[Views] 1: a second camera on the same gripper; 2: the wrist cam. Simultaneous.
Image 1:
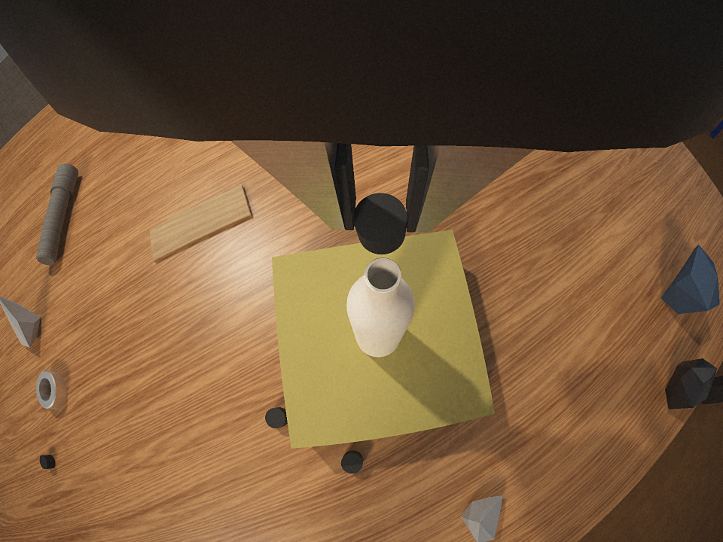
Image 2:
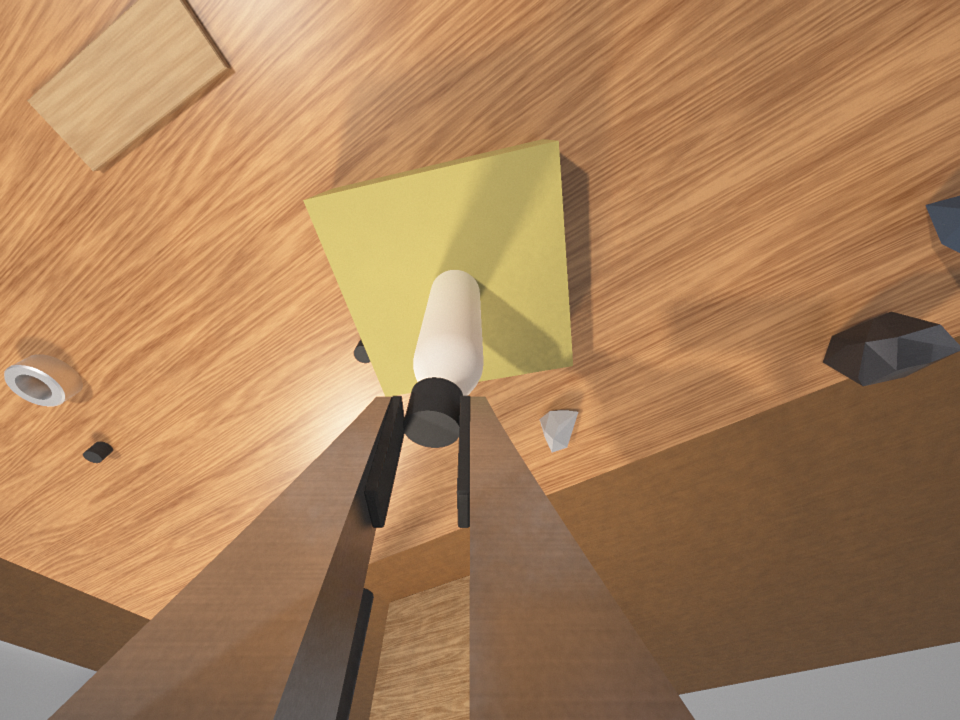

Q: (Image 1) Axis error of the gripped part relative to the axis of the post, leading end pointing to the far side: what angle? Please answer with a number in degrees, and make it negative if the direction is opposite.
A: 8

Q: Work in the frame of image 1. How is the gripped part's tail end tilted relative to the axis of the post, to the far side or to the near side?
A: near side

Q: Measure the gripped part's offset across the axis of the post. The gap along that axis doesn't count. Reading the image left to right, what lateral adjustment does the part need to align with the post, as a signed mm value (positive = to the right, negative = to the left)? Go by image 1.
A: +1.0 mm

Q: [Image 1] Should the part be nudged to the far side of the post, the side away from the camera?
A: No

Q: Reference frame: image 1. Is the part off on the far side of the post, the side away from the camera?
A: Yes

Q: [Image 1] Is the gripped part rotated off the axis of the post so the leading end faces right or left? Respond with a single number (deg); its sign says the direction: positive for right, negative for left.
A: 3

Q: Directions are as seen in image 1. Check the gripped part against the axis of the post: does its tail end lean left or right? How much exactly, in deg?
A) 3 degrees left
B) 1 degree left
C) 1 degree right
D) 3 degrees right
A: A
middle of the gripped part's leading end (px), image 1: (381, 231)
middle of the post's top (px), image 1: (382, 274)
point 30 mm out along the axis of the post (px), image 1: (386, 226)
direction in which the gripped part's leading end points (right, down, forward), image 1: [0.10, 0.22, 0.97]
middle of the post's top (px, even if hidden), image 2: (442, 427)
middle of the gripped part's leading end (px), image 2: (437, 395)
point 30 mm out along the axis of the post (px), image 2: (433, 517)
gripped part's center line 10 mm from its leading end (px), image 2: (432, 423)
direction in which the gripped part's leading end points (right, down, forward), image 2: [0.05, -0.64, 0.77]
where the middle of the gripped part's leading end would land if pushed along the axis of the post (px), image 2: (437, 392)
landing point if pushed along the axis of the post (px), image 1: (381, 234)
